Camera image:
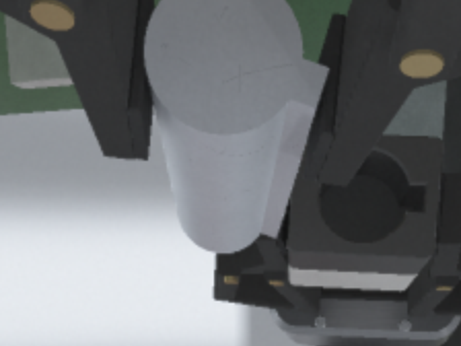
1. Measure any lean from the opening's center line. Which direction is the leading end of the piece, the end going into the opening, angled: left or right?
left
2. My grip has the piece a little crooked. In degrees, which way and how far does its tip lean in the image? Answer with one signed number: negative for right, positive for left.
6°
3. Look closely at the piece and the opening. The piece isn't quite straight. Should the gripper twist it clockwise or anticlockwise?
anticlockwise
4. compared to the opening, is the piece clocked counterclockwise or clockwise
clockwise
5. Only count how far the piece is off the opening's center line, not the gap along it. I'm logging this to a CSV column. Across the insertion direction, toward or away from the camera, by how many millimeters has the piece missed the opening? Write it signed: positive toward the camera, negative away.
4.7
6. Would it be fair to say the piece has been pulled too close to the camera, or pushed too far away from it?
pulled
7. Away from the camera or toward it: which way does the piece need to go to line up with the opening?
away
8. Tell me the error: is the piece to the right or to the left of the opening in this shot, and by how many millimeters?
To the left, 34.6 millimeters
